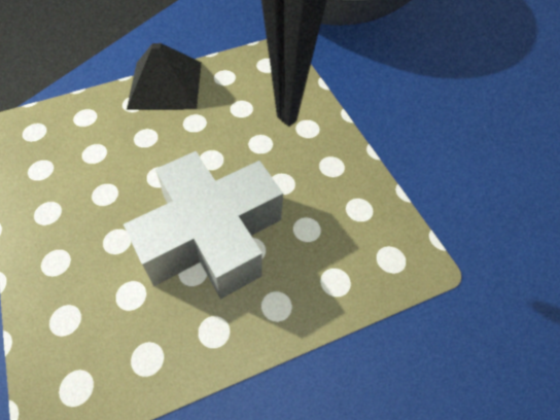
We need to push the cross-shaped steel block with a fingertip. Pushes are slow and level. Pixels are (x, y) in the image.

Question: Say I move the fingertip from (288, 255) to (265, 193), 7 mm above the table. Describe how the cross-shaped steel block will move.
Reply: It slides, and turns counterclockwise by about 25° (seen from above).
